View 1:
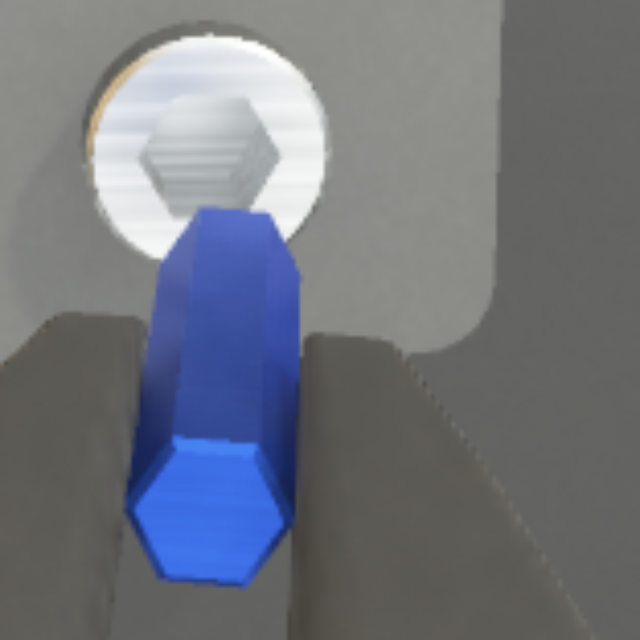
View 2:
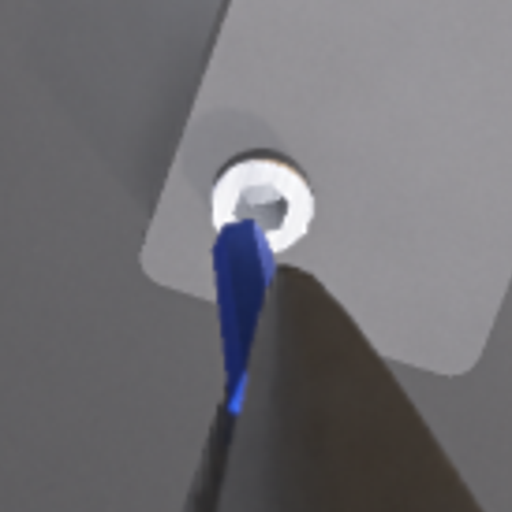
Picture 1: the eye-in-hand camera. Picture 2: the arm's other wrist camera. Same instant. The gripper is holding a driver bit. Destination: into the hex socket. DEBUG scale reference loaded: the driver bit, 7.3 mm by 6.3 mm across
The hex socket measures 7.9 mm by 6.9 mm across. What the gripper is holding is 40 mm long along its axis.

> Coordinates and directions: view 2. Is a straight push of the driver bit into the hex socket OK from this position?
Not yet. Swing the driver bit's rear end 4 deg to the left and 6 deg away from the viewer, pivoting on its tip. Turn it 4 deg anticlockwise, as seen from its rear end. Move the driver bit 2.6 mm to the right and 0.8 mm away from the viewer. Then push it straight in.

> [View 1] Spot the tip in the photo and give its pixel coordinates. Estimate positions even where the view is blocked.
(230, 266)

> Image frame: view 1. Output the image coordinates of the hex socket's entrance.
(209, 158)

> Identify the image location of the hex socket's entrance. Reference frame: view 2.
(261, 208)

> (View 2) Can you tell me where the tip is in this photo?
(240, 243)

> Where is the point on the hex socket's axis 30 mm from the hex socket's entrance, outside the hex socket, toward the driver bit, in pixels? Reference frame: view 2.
(262, 333)

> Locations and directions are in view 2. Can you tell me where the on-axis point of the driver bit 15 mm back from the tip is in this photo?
(249, 294)

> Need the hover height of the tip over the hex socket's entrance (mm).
11.1

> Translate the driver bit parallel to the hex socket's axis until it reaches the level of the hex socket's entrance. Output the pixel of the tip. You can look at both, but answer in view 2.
(241, 203)

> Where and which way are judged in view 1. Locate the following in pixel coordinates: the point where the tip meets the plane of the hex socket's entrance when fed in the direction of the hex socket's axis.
(210, 206)

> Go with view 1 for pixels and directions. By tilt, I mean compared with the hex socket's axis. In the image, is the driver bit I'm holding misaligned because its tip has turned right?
Yes

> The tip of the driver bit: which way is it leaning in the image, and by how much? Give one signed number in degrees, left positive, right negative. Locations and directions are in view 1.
-6°
